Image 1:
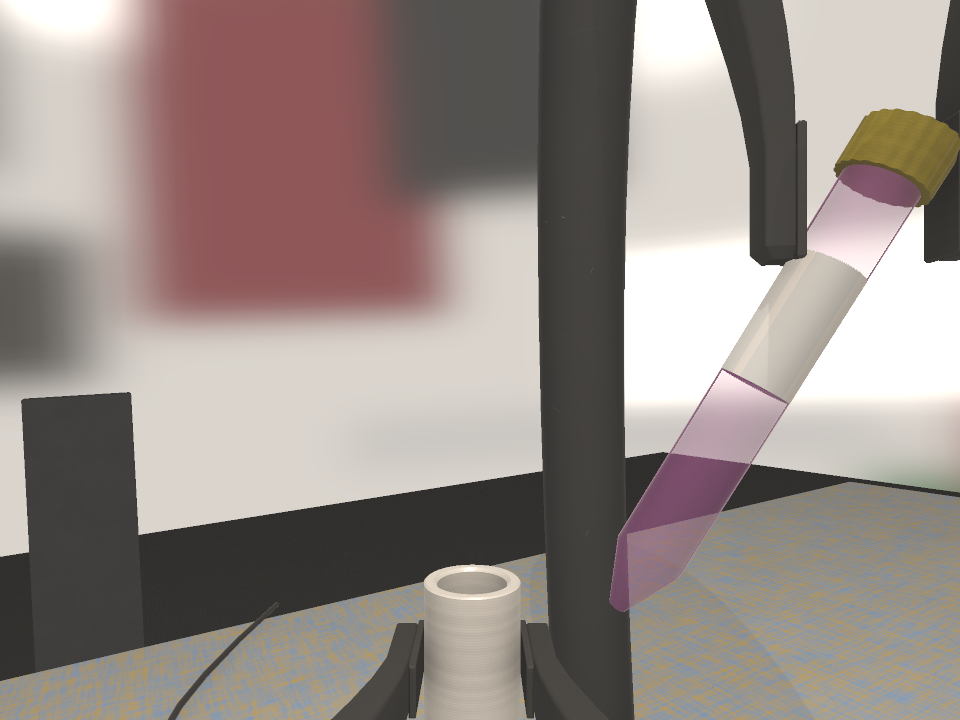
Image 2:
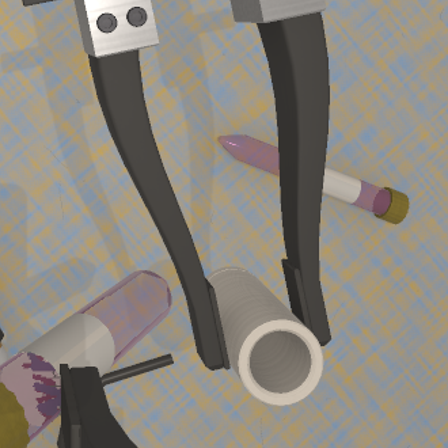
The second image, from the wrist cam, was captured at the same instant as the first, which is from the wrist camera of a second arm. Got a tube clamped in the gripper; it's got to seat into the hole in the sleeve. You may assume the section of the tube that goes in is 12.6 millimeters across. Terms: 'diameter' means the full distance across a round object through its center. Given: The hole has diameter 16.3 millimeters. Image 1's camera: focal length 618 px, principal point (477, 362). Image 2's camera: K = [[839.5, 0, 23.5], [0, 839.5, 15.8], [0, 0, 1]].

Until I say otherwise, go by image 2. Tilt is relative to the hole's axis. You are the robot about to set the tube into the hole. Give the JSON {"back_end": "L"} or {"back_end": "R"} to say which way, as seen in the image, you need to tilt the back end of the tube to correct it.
{"back_end": "R"}

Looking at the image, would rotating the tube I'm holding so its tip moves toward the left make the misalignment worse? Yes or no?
No

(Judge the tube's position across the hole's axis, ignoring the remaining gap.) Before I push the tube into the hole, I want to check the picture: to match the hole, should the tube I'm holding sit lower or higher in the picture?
lower

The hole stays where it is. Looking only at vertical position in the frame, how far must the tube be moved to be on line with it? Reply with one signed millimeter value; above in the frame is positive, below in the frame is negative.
-23 mm

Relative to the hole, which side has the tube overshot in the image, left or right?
Left
